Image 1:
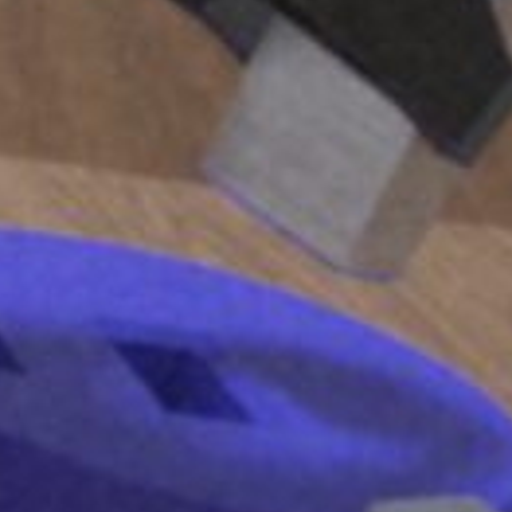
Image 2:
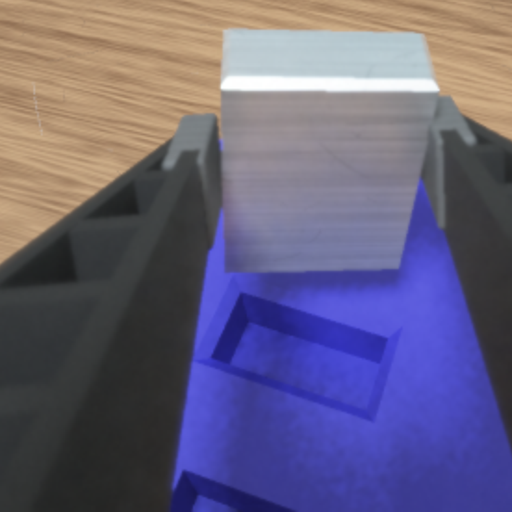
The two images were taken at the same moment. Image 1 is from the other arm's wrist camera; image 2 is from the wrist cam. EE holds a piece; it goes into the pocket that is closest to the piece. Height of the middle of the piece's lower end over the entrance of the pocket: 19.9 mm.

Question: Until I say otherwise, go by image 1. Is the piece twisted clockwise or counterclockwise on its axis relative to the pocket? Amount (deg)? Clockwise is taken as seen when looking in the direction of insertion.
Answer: 23° counterclockwise
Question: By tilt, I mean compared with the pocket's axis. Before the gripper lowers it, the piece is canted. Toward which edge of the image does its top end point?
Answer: Right
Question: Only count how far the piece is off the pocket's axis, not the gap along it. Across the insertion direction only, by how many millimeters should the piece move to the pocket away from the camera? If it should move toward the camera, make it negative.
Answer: -3.2 mm
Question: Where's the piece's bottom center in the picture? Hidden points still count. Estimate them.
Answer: (294,228)
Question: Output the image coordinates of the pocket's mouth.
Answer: (187,370)
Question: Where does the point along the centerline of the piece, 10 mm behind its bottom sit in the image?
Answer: (332,154)
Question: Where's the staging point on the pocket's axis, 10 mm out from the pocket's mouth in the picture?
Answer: (210,295)
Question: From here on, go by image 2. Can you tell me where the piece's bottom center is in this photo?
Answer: (310,244)
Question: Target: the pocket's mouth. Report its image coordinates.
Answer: (299,343)
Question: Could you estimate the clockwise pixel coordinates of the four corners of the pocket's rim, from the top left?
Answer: (239,286), (388,332), (366,405), (208,353)
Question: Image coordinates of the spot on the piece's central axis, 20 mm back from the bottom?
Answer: (319,155)
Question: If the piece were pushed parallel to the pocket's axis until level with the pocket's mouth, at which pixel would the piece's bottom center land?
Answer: (316,302)
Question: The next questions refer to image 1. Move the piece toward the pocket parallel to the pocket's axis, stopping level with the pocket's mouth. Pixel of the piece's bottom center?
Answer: (246,379)
